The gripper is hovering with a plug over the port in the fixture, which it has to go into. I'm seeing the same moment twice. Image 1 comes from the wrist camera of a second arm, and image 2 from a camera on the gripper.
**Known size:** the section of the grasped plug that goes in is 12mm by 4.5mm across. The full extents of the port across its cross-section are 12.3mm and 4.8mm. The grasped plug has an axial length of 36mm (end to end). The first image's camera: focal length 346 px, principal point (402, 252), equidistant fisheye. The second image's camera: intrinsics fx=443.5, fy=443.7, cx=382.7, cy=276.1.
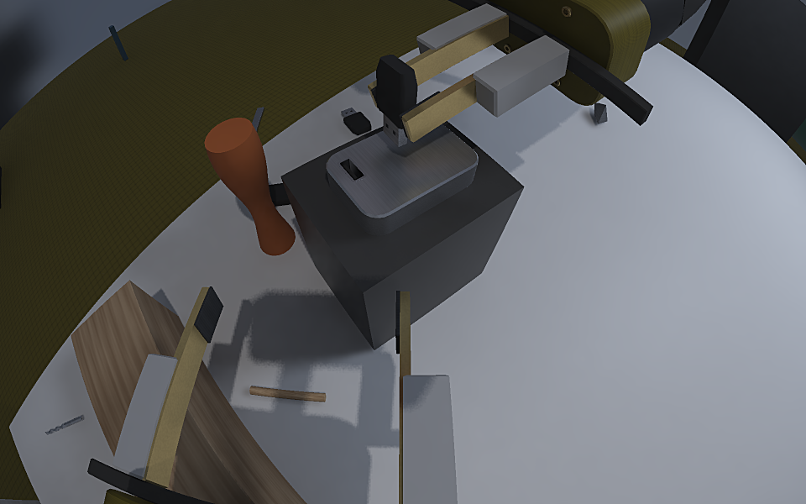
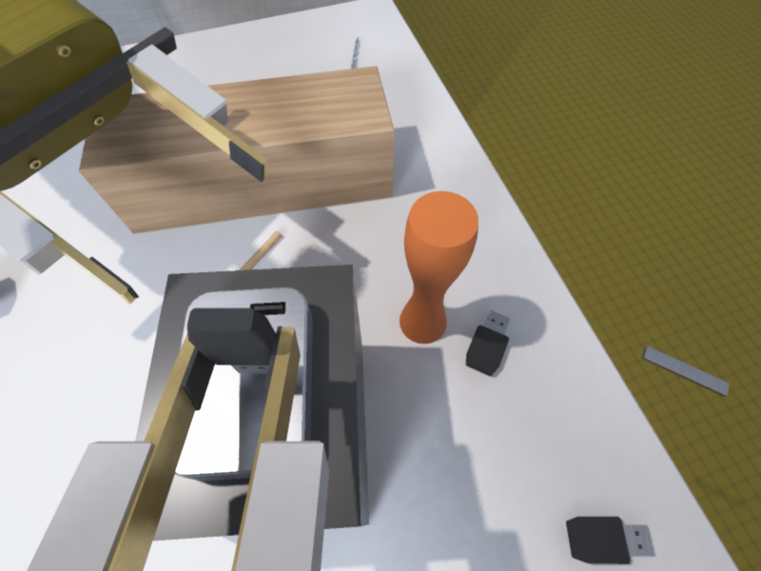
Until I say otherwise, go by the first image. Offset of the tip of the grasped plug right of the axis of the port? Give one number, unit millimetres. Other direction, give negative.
+19
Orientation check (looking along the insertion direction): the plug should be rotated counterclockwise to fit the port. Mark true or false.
True
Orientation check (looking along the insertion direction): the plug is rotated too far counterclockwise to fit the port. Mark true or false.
False
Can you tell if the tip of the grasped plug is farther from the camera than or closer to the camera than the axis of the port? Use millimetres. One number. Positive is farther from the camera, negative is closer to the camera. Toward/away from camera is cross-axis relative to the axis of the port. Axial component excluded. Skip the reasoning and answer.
+12
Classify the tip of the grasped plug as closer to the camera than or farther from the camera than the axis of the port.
farther
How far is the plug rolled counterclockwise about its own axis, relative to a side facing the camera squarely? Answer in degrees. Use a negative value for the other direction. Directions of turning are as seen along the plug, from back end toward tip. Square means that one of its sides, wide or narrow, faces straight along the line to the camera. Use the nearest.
+33
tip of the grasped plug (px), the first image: (395, 137)
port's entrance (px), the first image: (351, 169)
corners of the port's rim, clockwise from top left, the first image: (339, 163), (348, 158), (364, 175), (354, 180)
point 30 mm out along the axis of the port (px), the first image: (345, 111)
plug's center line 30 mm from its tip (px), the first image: (396, 77)
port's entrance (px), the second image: (267, 308)
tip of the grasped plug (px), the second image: (258, 366)
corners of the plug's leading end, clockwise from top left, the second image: (239, 359), (279, 359), (277, 373), (237, 373)
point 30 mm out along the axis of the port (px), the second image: (243, 264)
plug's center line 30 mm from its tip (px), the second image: (228, 328)
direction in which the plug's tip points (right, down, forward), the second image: [0.00, 0.48, 0.88]
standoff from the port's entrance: 6 mm
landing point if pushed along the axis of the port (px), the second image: (263, 372)
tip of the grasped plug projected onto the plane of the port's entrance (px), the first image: (394, 147)
